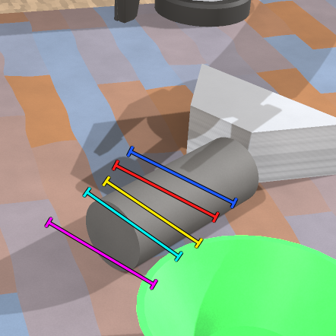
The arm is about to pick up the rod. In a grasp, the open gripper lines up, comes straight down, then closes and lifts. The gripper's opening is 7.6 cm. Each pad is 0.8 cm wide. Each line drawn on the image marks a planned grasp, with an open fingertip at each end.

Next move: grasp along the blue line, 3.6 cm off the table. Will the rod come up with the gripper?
No.
